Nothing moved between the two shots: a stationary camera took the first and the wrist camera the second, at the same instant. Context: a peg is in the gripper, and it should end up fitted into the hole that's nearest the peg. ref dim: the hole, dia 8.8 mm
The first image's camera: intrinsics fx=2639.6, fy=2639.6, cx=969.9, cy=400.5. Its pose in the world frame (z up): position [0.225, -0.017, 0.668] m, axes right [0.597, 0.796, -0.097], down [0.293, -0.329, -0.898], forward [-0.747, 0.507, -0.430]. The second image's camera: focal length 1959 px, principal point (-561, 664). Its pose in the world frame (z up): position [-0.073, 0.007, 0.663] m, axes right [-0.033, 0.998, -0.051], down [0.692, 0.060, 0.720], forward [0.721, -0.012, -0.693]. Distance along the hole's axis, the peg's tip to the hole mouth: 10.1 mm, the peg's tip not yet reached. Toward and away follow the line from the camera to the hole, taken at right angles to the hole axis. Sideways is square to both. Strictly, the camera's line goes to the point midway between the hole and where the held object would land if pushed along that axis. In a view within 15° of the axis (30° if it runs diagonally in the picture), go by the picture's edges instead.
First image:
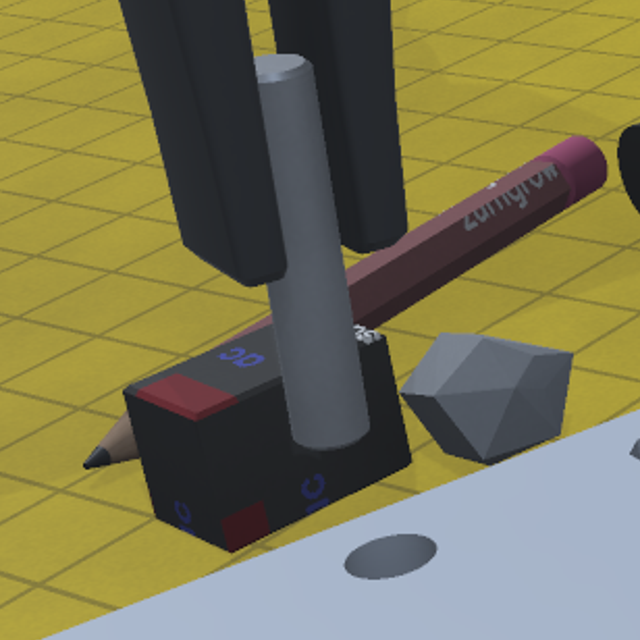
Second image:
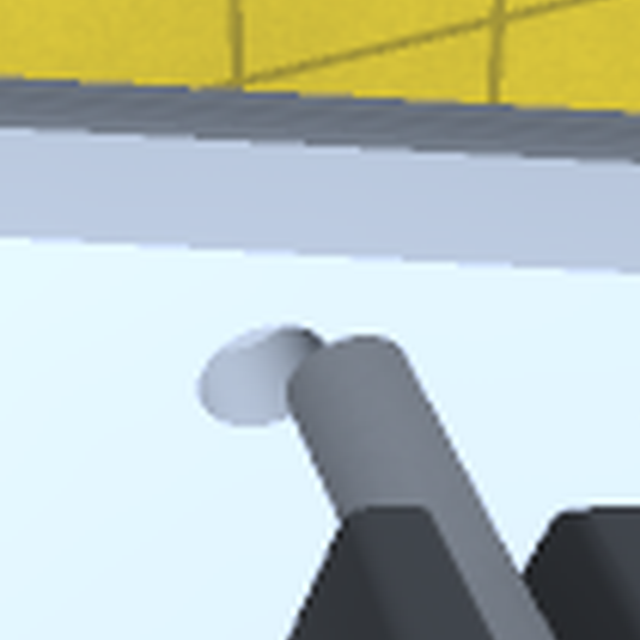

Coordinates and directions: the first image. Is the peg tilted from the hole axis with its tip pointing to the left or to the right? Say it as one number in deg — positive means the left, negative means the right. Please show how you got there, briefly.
Tip at (332, 436)
30 mm back along its center line: (282, 139)
If it were straight, that would be at (265, 142)
The difference has a component of 17.2 px to the right
At about 11.31 px/mm, that's 17.2 / 11.31 = 1.5 mm
Its tail end leans asin(1.5 / 30) = 3° that way, so its tip points to the left
Final answer: 3

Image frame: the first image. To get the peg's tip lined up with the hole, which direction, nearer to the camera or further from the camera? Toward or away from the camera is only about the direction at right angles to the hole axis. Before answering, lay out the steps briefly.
The first image: tip at (332, 436), hole at (390, 556)
The second image: tip at (343, 375), hole at (265, 377)
Let g be the gap along the axis, d the offset away from the first image's camera, and s the offset to the right in the first image
s ≈ -2.9 mm
In the first image it looks 12.4 mm out along the axis: 0.89 g + 0.45 d = 12.4
In the second image it looks 4.2 mm across the axis (right is positive): 0.8 d + 0.6 s = 4.2
Solving: g = 10.2 mm, d = 7.4 mm
Final answer: Nearer
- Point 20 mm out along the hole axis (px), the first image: (349, 366)
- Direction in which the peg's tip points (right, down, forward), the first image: [0.05, 0.91, 0.42]
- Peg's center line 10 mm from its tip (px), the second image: (394, 482)
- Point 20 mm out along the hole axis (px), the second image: (342, 575)
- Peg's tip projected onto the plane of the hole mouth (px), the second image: (302, 281)
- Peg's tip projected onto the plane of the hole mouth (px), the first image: (353, 529)

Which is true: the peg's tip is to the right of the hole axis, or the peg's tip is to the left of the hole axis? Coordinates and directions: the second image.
Right

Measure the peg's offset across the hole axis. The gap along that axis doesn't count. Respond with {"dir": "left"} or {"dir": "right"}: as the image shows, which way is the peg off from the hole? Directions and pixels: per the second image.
{"dir": "right"}
